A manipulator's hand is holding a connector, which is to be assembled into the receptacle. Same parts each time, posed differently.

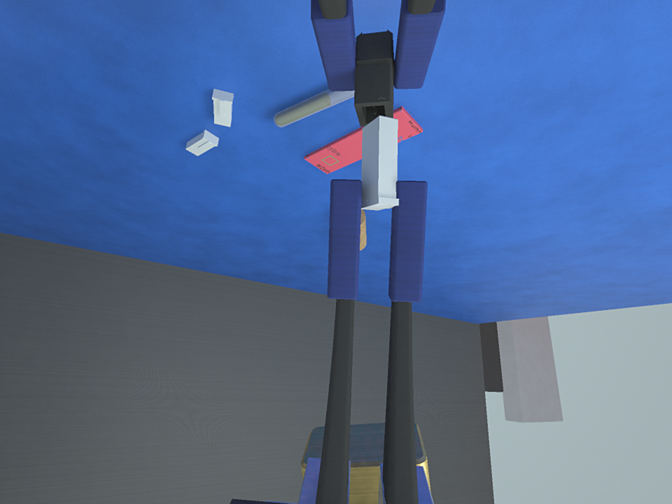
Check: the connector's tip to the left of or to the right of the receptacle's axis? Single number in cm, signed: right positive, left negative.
0.17

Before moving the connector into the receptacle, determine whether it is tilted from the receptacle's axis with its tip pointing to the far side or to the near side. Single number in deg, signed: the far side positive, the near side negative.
-3.4

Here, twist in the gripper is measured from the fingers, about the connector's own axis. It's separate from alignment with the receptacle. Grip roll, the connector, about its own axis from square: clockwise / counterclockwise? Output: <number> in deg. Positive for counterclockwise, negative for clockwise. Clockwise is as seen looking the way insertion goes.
-26.8
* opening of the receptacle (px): [374, 114]
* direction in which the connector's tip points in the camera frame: [0.02, -1.00, 0.01]
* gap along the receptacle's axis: 0.33 cm

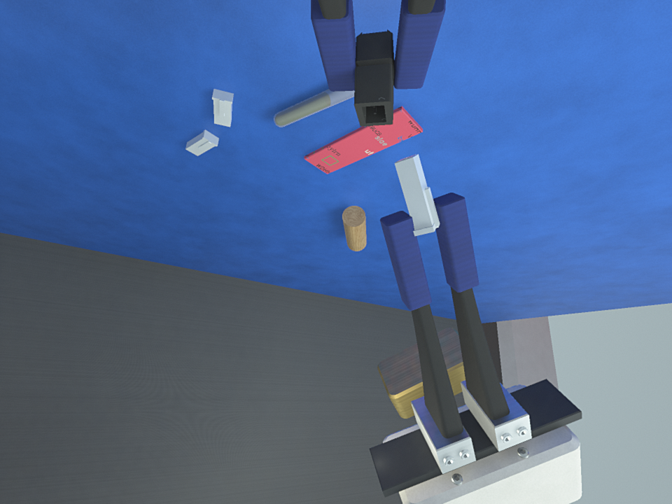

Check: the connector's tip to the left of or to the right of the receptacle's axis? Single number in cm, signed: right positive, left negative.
1.12

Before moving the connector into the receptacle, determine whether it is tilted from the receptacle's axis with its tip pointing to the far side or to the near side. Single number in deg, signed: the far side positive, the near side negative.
-21.0

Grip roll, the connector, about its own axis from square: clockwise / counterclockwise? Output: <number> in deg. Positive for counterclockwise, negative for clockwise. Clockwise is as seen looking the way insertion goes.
30.0
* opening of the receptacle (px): [374, 114]
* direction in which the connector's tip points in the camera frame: [-0.33, -0.92, -0.22]
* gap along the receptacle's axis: 1.00 cm

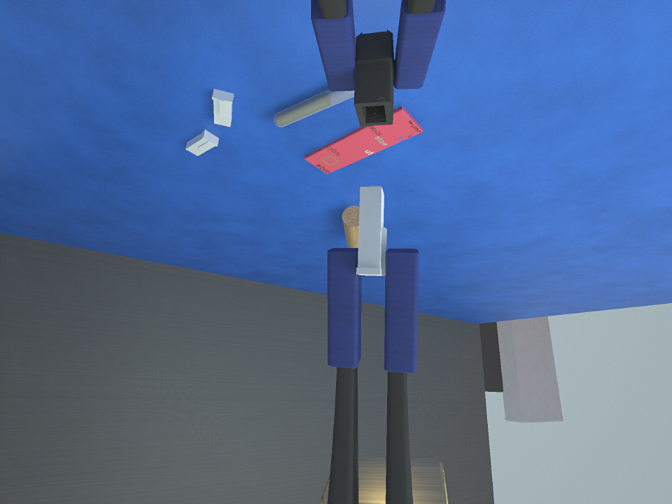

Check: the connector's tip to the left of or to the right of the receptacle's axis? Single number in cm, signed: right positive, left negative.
0.00

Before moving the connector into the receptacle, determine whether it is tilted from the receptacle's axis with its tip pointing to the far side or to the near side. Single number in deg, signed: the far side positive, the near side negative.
0.0

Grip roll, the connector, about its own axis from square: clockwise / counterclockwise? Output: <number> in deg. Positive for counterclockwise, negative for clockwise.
0.0
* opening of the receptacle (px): [374, 114]
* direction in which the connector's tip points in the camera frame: [0.03, -1.00, 0.07]
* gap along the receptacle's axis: 2.54 cm

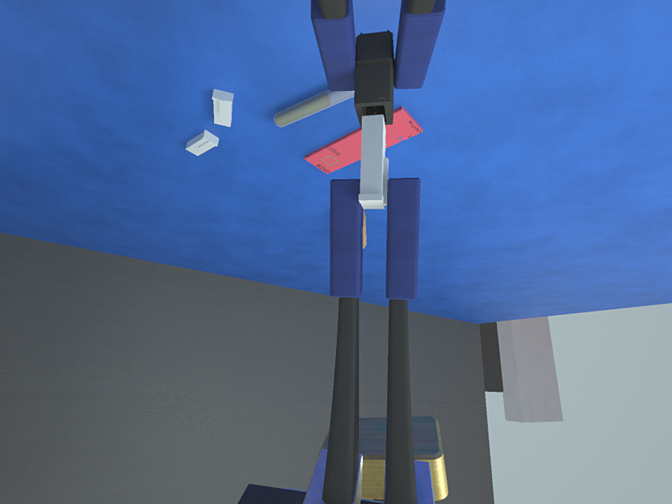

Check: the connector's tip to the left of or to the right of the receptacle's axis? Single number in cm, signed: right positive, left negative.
0.00

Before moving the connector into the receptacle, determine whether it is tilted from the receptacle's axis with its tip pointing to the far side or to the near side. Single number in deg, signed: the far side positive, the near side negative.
0.1

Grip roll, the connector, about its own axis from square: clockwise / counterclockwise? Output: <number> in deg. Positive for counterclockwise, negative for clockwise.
1.5
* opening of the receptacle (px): [374, 114]
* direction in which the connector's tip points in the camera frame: [0.03, -1.00, 0.07]
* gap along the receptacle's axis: 0.27 cm

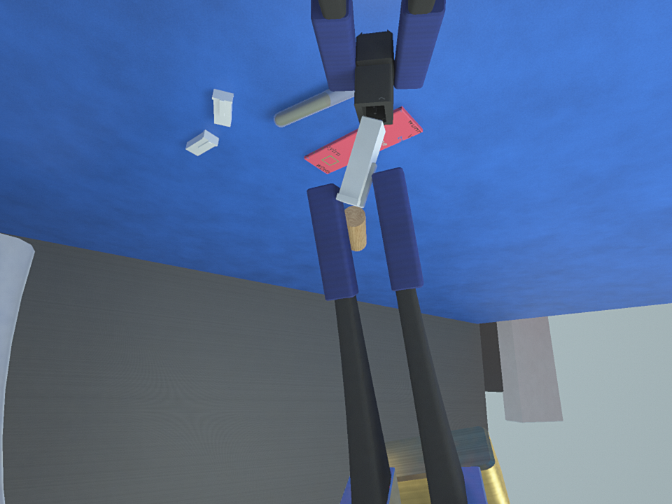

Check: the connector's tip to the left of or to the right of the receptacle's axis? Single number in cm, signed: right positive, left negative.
0.01

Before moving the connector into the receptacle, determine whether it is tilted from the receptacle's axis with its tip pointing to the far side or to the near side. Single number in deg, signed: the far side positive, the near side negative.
-10.2

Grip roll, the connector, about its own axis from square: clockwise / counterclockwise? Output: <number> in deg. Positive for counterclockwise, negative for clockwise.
-2.2
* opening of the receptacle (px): [374, 114]
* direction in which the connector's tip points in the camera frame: [0.29, -0.95, -0.13]
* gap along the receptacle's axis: 0.29 cm
